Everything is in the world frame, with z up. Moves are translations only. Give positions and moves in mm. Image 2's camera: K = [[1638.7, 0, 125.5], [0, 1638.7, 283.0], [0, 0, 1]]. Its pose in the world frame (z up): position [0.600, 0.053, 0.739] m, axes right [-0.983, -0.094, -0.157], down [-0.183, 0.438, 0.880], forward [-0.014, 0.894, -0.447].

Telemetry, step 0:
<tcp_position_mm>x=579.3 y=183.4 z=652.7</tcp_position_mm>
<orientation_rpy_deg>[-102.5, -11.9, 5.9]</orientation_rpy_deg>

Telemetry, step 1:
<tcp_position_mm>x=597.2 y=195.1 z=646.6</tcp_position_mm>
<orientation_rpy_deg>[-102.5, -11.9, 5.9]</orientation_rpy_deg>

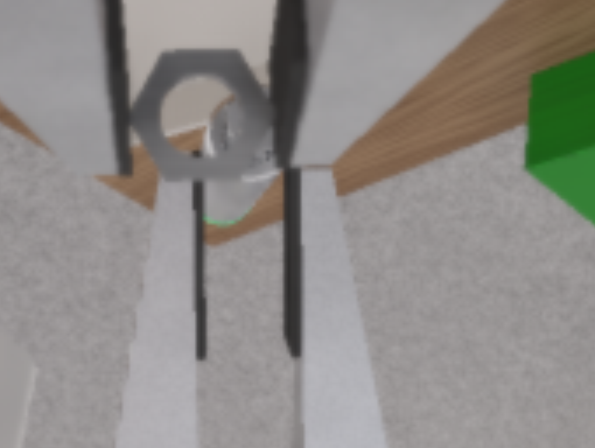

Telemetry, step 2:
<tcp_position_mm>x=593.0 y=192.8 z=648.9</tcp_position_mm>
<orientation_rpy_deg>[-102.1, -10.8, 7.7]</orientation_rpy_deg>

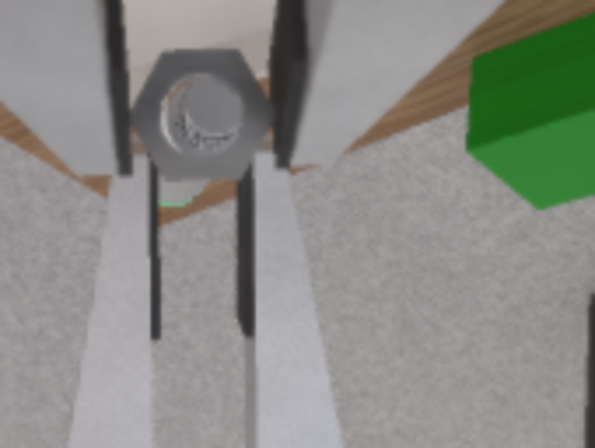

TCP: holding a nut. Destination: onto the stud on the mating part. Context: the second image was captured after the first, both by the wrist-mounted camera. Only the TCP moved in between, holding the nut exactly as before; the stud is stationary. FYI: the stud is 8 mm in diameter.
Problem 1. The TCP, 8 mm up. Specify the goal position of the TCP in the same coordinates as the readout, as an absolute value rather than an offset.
x=593.0 y=192.8 z=656.9
